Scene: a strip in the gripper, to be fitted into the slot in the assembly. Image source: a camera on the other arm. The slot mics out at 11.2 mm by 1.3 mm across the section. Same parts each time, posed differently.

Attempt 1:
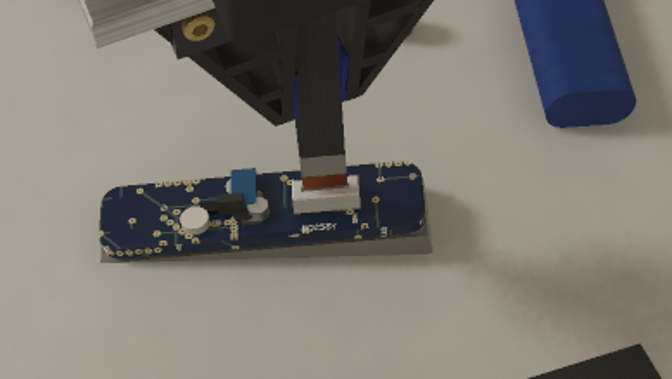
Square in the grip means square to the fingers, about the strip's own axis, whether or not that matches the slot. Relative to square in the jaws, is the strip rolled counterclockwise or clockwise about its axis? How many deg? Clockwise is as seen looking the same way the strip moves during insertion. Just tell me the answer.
19.3° clockwise
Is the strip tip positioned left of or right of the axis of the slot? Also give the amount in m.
0.000 m
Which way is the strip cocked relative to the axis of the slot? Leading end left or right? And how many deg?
0.2° right

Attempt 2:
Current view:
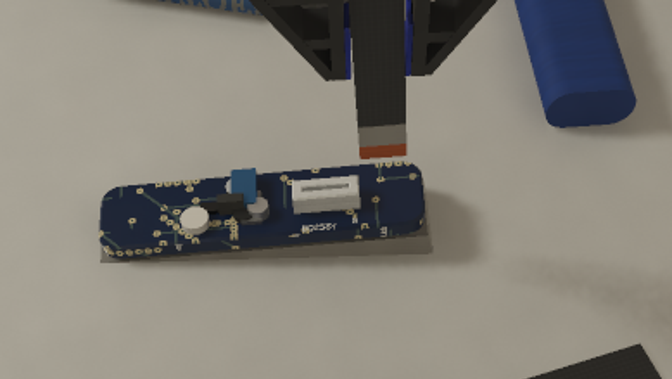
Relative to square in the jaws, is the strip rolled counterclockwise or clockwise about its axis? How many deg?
0.1° counterclockwise
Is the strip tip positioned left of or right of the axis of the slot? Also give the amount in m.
0.014 m right
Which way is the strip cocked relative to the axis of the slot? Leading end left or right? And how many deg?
1.1° right

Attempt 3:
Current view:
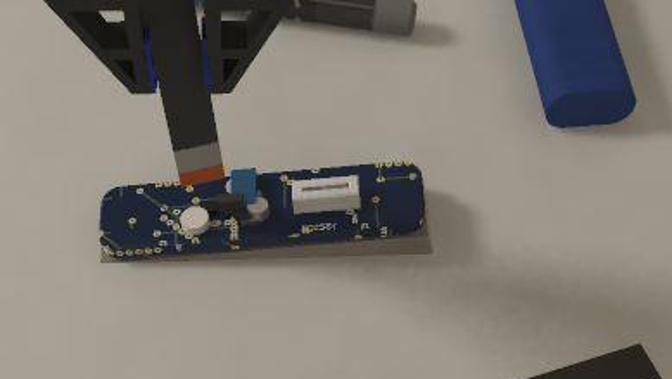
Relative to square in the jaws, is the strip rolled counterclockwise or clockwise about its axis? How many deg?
11.9° counterclockwise
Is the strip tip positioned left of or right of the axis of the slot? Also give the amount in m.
0.028 m left

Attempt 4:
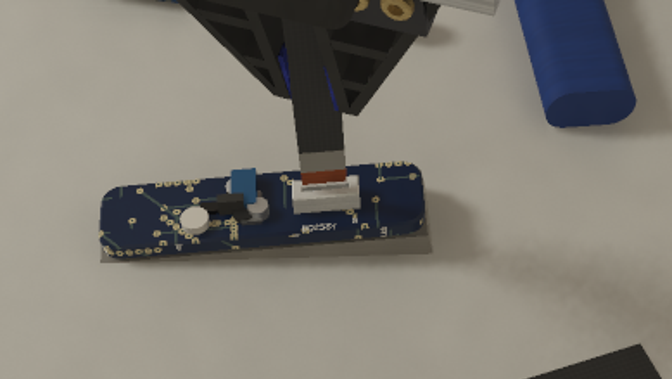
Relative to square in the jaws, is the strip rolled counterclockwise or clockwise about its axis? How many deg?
25.6° counterclockwise
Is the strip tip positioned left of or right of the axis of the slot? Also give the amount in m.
0.000 m
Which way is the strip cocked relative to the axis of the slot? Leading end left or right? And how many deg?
0.4° right

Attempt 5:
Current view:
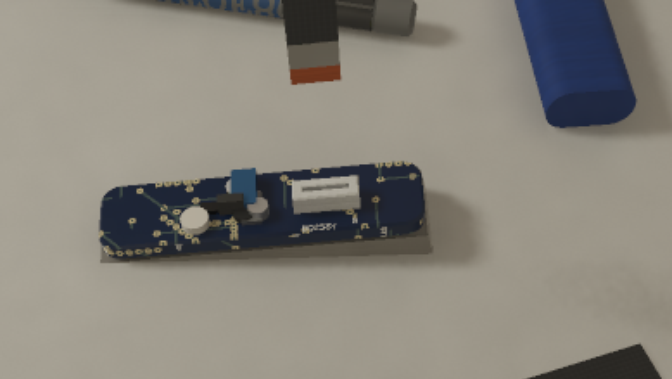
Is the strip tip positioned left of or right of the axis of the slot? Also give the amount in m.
0.000 m
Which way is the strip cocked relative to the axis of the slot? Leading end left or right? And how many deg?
0.0°

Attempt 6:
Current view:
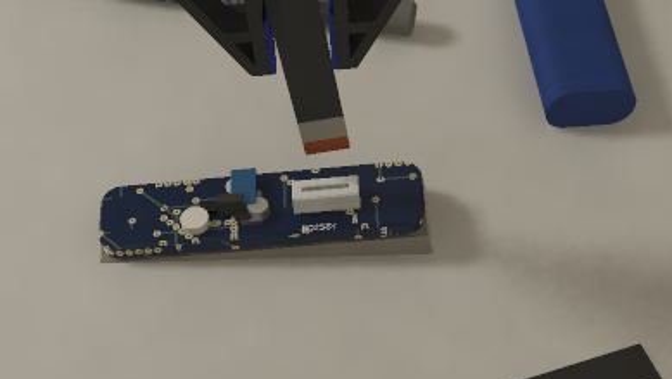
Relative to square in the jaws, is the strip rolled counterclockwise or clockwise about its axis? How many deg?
0.0°
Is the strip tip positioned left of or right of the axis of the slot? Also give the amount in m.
0.001 m right
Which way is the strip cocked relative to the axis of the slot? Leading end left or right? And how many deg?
6.6° right

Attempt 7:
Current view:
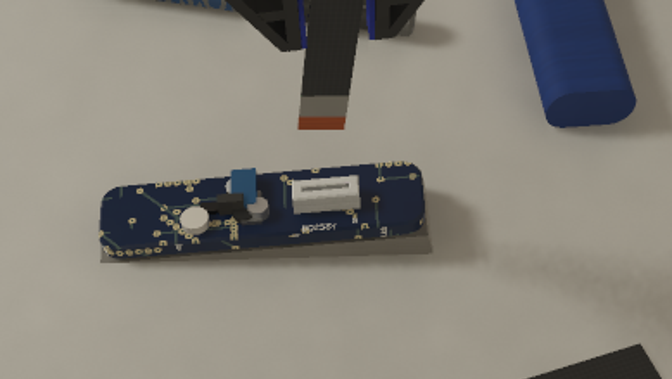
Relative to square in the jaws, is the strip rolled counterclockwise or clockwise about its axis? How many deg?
0.2° clockwise
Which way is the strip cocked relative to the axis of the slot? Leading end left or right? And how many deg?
9.0° left

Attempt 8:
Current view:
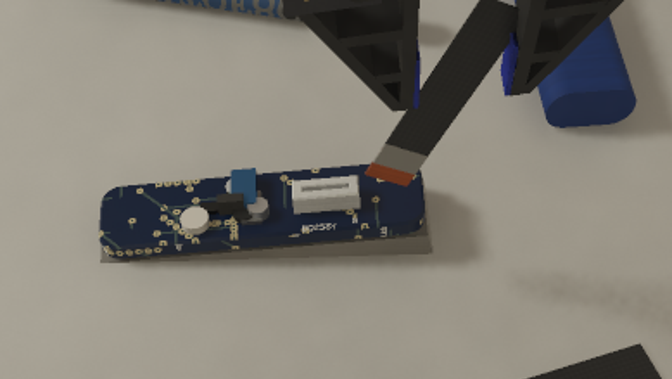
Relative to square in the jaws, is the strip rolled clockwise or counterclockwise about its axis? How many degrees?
2.5° clockwise
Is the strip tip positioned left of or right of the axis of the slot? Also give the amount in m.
0.014 m right
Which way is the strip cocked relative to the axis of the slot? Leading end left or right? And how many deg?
28.0° left
